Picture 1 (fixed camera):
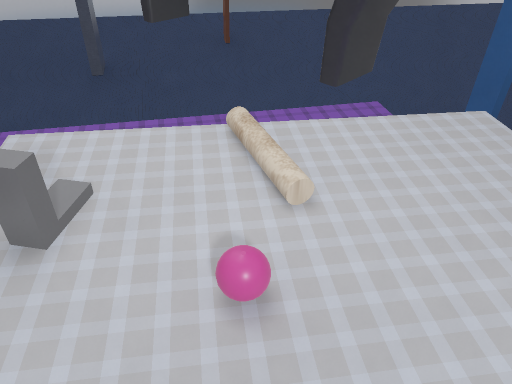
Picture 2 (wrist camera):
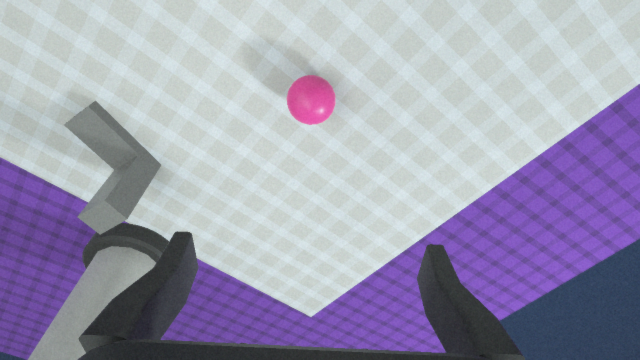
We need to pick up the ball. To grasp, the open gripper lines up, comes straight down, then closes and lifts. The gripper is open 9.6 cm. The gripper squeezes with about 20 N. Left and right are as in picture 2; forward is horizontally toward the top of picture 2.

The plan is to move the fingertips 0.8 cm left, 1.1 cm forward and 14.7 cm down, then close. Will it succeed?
Yes

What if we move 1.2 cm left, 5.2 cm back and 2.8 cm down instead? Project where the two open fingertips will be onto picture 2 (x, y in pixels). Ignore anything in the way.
(206, 279) and (376, 287)

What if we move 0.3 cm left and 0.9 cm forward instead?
(183, 235) and (417, 247)

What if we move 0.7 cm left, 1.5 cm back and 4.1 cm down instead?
(209, 214) and (389, 223)

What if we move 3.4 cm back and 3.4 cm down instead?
(224, 249) and (399, 257)
